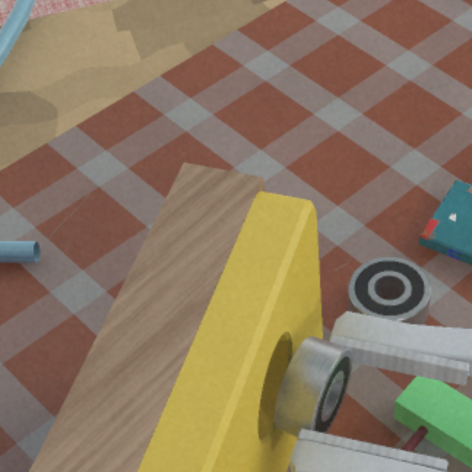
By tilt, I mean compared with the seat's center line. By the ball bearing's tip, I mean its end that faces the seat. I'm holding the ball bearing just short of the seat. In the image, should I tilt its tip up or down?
Down

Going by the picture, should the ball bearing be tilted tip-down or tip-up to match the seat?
tip-down

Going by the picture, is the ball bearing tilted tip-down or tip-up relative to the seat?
tip-up

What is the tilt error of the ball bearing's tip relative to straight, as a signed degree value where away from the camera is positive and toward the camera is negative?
+5°

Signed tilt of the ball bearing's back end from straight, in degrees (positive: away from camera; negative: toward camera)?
-5°

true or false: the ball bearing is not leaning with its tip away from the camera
false

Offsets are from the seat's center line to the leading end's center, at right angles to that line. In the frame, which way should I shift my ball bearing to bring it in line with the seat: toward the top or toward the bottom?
bottom

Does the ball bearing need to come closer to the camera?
Yes.
